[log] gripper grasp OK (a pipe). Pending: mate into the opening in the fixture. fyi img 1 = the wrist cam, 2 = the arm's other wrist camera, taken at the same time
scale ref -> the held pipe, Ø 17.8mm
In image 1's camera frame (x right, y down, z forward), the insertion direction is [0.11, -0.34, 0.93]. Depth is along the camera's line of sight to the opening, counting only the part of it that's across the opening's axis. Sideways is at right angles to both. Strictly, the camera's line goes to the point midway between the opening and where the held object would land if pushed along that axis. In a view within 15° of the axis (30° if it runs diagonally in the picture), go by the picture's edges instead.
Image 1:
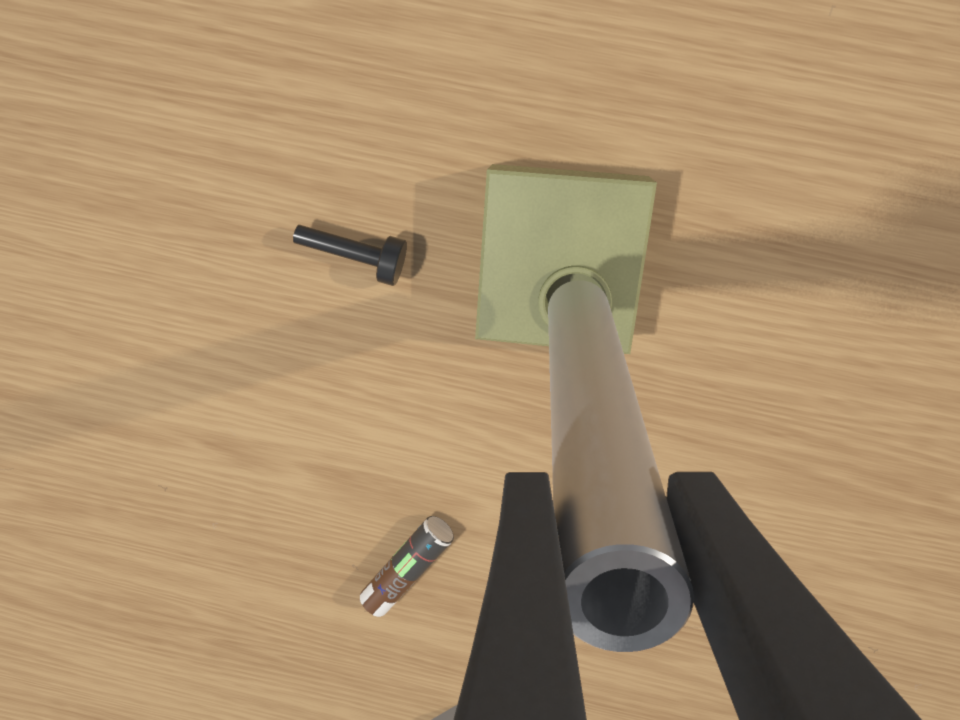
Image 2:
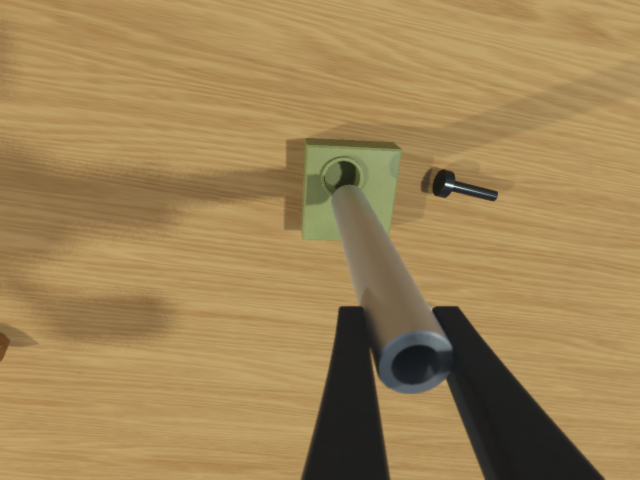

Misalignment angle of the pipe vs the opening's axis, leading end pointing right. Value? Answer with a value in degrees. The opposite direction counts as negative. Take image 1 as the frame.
-0.8
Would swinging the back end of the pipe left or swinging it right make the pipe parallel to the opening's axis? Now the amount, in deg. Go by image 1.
0.8° left
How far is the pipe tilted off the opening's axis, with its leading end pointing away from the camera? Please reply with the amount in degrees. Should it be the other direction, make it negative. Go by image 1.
-2.1
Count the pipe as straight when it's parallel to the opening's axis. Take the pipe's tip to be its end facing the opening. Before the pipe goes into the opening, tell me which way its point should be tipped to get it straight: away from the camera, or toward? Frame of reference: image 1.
Away
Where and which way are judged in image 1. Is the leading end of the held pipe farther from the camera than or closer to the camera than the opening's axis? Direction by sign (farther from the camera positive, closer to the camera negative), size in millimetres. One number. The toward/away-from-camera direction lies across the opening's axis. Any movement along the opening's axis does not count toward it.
-4.9
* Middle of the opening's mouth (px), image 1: (574,303)
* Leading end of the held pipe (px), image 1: (578,309)
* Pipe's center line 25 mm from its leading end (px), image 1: (583,339)
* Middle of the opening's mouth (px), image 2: (342,178)
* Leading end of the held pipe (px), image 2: (348,201)
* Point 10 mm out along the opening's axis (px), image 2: (345,184)
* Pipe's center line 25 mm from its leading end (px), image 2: (355,218)
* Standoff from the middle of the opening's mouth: 24.4 mm
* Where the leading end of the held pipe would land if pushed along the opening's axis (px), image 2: (342,187)
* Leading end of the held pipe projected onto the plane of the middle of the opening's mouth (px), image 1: (576,288)
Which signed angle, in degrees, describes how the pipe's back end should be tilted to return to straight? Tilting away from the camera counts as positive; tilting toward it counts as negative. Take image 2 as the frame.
+2.2°
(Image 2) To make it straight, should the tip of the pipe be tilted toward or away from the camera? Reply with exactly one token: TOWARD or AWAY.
TOWARD
